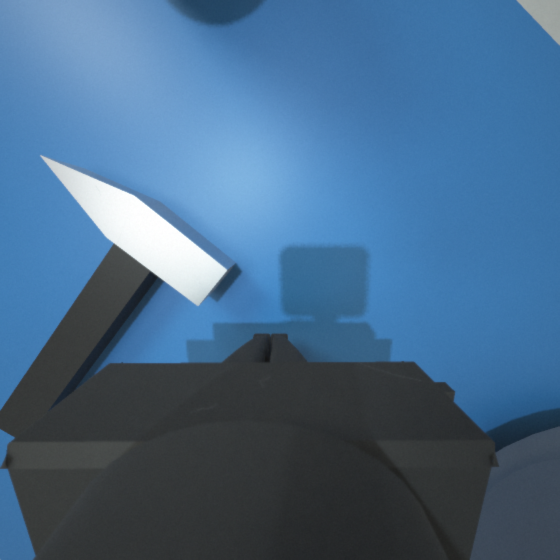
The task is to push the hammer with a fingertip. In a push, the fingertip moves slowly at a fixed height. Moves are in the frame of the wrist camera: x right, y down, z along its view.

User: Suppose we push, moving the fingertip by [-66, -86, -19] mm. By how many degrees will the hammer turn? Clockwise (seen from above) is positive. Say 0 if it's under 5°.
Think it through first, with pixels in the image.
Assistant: The push goes from [270, 340] to [138, 179].
In the image, it goes mostly up.
The center of mass is at [152, 248].
The push's line passes right of the center of mass.
Pushing up, right of the center of mass, turns it counterclockwise.
Answer: -50

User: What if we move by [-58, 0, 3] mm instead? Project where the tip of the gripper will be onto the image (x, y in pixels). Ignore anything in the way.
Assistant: [173, 338]

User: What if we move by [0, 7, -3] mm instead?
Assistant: [270, 354]
